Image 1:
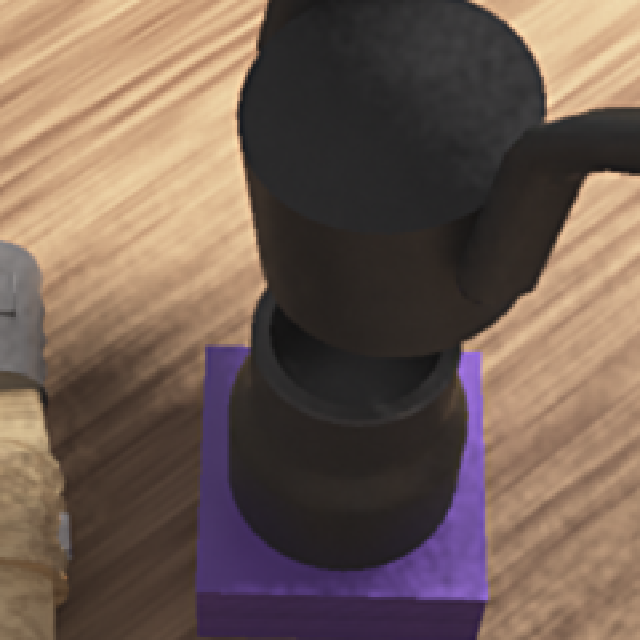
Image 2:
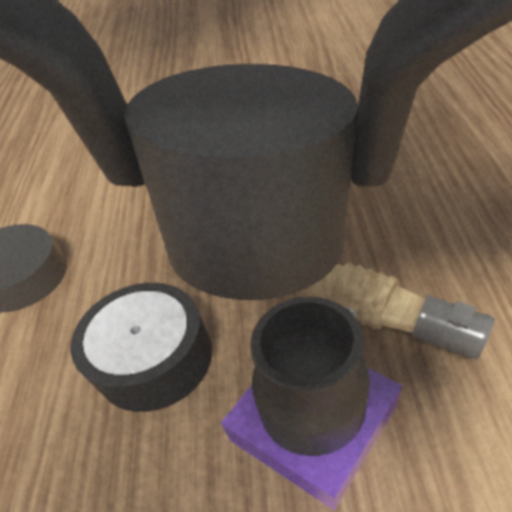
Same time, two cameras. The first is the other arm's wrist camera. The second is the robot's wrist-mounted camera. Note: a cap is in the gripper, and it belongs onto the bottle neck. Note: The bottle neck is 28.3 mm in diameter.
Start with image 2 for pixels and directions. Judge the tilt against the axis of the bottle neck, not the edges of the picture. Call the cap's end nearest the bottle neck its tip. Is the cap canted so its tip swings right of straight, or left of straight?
Left
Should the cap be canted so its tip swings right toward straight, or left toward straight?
Right
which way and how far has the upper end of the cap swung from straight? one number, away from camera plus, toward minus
+5.1°
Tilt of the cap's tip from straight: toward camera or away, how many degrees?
Toward, 5.1°
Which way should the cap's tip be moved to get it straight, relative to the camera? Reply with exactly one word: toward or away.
away
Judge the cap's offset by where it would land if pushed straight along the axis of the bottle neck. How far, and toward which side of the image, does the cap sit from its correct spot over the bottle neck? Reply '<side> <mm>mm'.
left 7.5mm
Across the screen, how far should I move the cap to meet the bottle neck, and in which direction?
7.5 mm to the right
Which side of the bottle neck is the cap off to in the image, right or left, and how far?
Left, 7.5 mm
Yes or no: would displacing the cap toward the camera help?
Yes
